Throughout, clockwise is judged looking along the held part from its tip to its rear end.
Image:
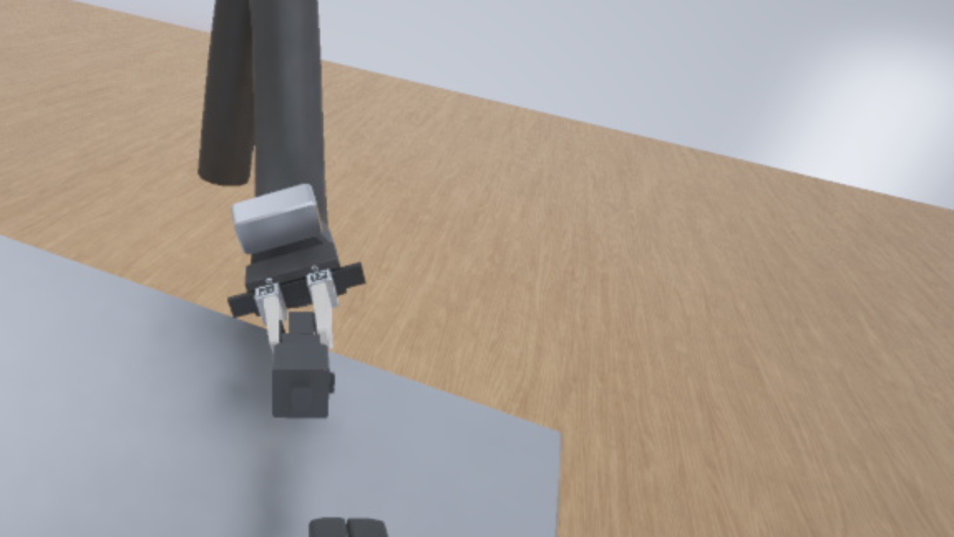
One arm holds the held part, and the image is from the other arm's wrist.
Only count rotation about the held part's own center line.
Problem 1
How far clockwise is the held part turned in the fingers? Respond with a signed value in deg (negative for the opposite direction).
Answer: 16
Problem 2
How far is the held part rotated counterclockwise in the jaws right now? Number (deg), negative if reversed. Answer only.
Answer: -16
